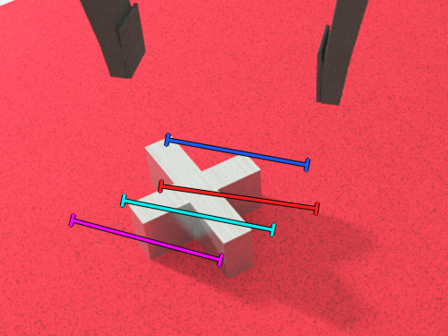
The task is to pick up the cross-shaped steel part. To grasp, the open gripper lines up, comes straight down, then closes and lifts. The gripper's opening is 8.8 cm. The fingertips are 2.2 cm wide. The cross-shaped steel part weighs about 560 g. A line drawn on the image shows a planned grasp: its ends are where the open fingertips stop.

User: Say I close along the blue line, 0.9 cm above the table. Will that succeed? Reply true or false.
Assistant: false
